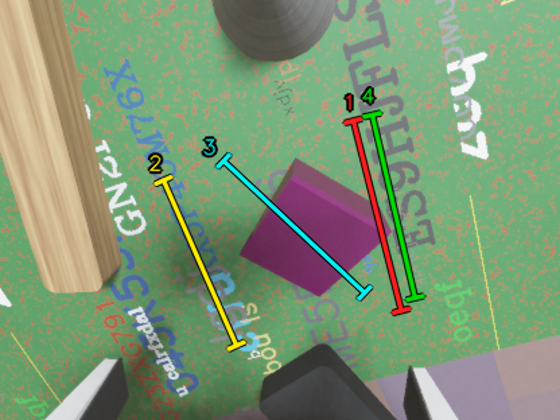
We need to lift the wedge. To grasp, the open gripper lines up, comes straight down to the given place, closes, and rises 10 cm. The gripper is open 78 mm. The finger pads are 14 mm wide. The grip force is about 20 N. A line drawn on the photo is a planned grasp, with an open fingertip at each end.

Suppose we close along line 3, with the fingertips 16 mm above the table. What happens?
It's held firmly, and lifts cleanly.
